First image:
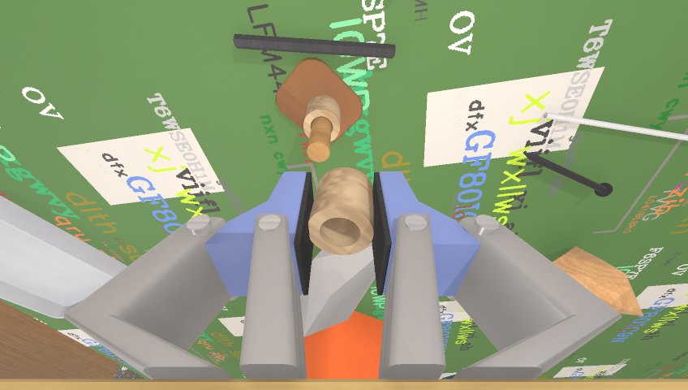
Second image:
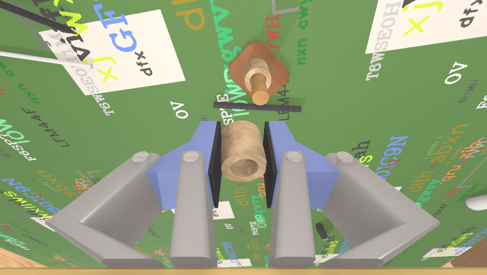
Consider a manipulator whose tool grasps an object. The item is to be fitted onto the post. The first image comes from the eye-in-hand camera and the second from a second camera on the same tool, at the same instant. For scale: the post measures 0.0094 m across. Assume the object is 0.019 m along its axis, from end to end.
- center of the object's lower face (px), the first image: (345, 190)
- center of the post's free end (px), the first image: (318, 152)
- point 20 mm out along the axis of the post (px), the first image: (314, 181)
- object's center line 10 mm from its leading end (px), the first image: (342, 210)
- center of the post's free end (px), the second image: (260, 98)
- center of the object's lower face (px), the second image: (240, 135)
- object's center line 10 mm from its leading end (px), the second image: (242, 151)
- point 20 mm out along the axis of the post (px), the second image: (263, 117)
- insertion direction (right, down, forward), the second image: [0.00, -0.63, 0.77]
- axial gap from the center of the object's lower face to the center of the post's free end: 29.2 mm
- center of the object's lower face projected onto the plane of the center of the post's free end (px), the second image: (241, 103)
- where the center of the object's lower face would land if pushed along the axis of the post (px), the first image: (344, 145)

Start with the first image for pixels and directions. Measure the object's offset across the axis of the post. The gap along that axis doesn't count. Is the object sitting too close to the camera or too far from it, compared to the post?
Too close

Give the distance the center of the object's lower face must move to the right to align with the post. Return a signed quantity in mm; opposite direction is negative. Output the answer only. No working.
-10.7

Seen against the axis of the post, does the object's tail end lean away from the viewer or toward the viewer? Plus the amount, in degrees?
2° toward

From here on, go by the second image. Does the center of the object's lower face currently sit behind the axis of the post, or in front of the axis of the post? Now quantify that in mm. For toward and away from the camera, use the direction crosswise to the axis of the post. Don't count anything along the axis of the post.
2.5 mm behind

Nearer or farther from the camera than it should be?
farther
